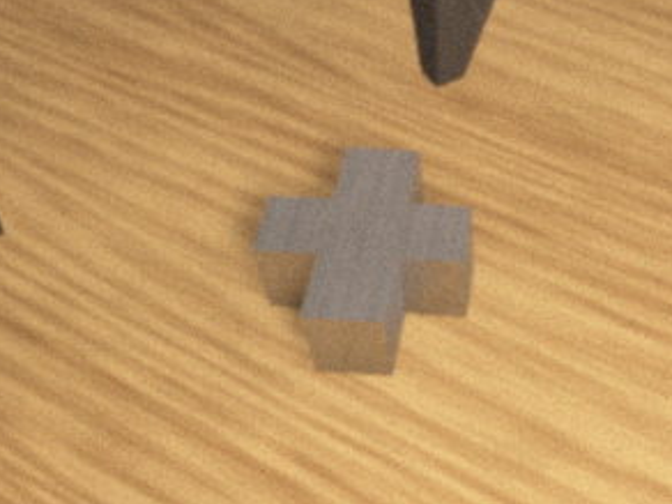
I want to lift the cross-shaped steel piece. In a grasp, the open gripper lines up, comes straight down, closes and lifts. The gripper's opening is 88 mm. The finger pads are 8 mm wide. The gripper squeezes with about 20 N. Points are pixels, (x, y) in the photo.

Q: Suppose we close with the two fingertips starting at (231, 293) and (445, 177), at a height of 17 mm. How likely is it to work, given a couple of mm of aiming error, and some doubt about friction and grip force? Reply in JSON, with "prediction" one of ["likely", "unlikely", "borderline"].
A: {"prediction": "likely"}
